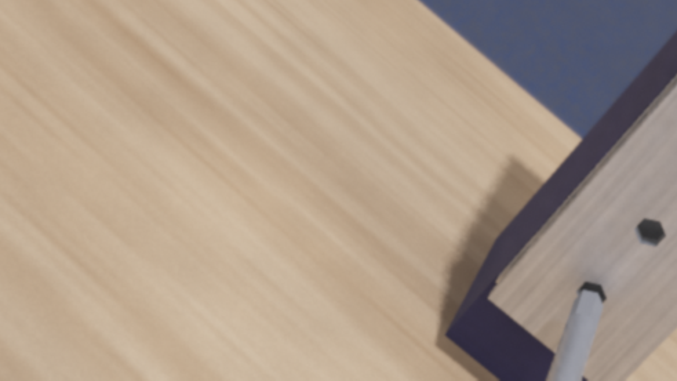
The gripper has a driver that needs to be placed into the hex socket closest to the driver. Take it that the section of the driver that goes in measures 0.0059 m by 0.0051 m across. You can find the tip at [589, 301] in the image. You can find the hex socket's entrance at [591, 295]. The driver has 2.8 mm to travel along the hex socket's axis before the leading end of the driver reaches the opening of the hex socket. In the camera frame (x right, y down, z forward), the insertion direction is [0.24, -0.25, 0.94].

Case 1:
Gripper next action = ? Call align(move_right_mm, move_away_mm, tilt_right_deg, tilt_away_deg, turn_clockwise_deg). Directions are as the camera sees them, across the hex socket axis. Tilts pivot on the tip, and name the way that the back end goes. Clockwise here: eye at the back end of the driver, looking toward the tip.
align(0.0, 0.0, 0, 0, 0)

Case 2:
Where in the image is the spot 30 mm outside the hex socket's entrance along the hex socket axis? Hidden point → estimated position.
[565, 375]

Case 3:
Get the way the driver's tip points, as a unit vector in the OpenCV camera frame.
[0.24, -0.25, 0.94]

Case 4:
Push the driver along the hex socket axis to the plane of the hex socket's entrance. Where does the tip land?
[591, 295]
